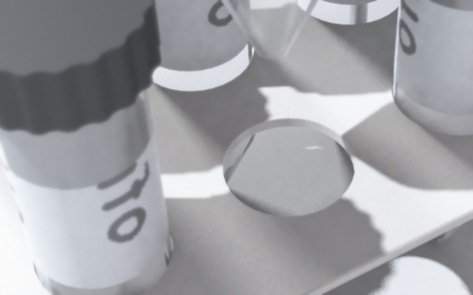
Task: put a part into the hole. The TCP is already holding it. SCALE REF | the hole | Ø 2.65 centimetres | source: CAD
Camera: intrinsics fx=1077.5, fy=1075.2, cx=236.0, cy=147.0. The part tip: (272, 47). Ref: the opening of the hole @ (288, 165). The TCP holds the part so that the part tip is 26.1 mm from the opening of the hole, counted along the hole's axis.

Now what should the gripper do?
Shift the part 2.3 mm right and 6.2 mm to the near side. Then guide it straight in.

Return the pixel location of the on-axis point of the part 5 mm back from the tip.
(272, 27)

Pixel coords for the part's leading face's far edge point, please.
(272, 36)

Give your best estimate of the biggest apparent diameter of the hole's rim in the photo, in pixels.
132 px

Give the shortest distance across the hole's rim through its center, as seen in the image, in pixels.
97 px

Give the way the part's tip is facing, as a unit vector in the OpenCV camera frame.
[0.05, 0.68, 0.73]

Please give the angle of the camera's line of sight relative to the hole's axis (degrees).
42 deg

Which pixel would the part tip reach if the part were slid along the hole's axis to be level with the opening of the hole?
(276, 143)

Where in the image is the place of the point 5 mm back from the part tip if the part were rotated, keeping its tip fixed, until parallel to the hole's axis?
(272, 27)
